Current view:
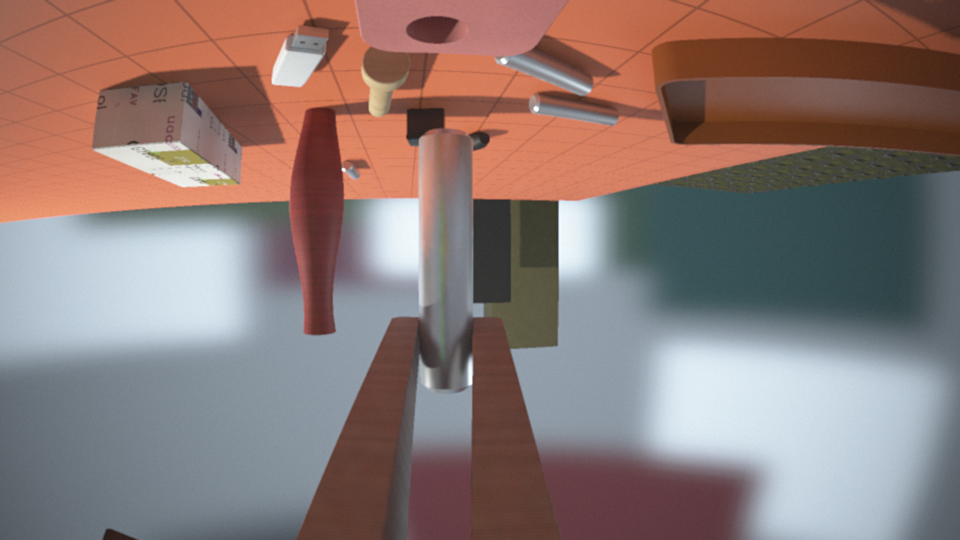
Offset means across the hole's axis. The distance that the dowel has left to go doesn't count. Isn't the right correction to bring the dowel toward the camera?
Yes
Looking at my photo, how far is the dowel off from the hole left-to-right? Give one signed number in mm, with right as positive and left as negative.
+2.4 mm
